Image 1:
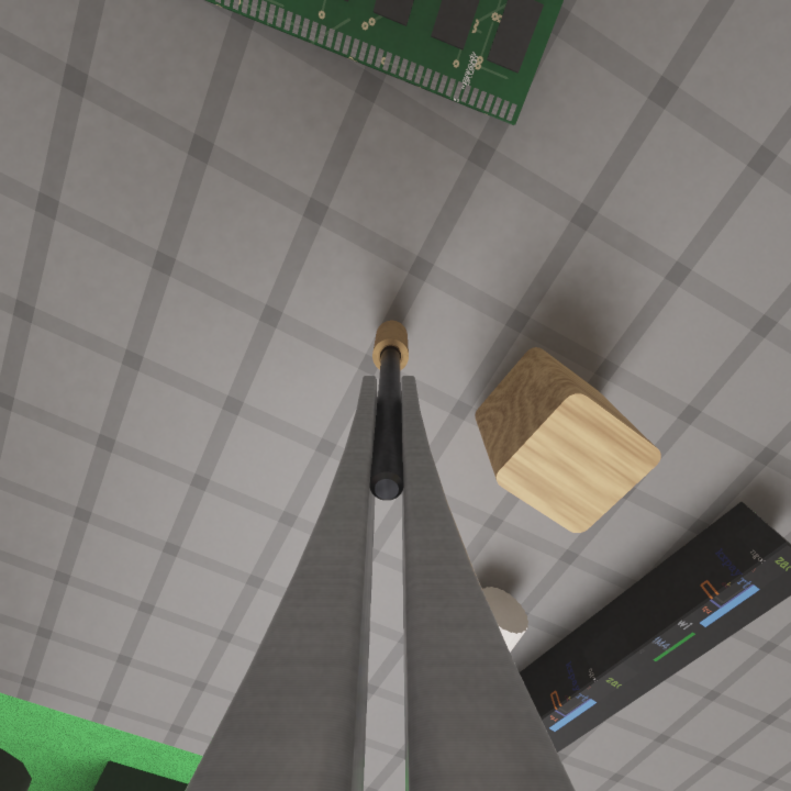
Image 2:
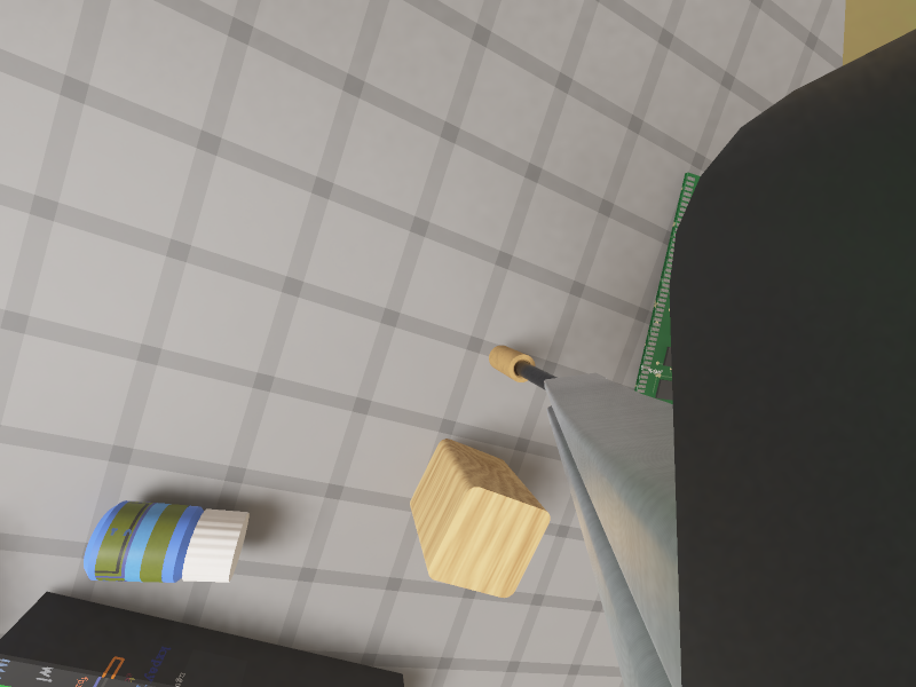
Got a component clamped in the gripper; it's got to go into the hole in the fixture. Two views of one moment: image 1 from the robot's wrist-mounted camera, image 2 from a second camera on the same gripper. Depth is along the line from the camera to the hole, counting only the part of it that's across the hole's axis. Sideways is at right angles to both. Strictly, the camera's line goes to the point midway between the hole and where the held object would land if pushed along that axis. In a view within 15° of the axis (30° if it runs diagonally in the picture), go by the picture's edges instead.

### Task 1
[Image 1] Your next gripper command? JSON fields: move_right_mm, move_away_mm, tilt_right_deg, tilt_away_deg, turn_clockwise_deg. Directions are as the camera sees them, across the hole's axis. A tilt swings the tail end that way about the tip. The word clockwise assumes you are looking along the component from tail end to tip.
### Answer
{"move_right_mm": 0.0, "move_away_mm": 0.0, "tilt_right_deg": 0, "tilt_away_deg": 0, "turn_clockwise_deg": 0}
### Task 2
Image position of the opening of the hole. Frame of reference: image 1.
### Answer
[390, 356]
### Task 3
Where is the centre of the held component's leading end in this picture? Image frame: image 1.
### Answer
[390, 356]
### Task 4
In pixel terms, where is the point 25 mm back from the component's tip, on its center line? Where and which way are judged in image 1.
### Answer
[389, 393]
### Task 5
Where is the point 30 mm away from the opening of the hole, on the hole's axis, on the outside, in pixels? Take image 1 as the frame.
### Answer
[388, 403]
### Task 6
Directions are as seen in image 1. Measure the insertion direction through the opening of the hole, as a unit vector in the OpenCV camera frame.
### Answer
[0.01, -0.39, 0.92]
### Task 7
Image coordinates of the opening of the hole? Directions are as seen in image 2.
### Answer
[522, 368]
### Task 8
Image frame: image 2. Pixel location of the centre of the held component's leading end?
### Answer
[522, 368]
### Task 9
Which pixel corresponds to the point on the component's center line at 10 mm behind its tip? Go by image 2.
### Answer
[536, 376]
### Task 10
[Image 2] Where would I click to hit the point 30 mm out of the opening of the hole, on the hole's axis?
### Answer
[571, 393]
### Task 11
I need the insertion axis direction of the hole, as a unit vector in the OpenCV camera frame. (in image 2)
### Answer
[-0.26, -0.15, 0.95]
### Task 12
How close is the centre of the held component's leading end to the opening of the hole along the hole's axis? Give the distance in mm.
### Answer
0.2 mm
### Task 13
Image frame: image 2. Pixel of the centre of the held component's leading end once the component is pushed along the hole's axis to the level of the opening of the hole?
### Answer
[522, 368]
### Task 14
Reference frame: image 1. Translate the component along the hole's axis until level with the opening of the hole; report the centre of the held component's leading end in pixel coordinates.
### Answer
[390, 356]
